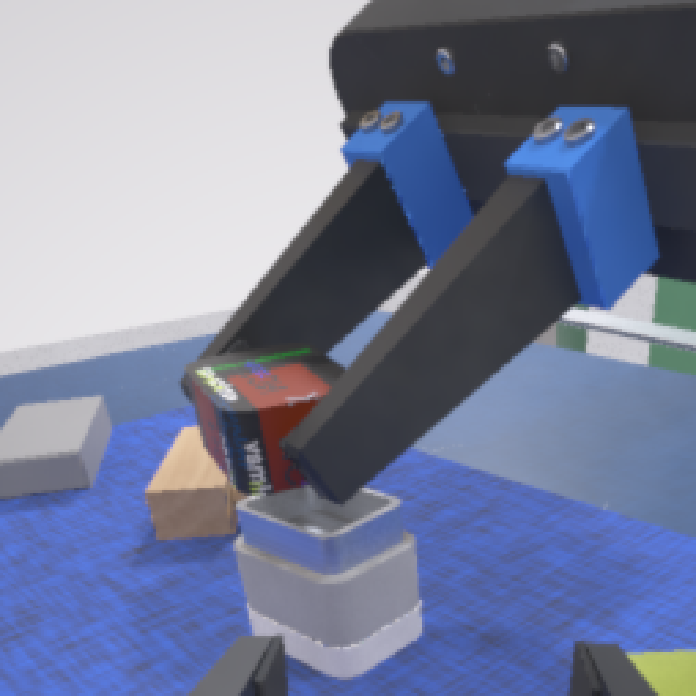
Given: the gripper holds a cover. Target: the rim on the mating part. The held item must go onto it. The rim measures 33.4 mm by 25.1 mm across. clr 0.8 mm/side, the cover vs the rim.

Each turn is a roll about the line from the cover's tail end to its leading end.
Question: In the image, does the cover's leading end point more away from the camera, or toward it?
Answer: Away

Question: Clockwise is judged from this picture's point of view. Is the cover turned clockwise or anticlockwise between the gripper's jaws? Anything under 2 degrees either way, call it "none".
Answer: Clockwise

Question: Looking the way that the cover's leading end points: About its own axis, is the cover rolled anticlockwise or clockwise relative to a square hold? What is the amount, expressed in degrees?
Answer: 11 degrees clockwise

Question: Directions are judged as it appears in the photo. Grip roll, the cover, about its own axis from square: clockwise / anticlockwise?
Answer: Clockwise

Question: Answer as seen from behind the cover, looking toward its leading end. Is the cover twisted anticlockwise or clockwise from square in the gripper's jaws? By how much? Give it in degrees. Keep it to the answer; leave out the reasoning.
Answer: 11 degrees clockwise
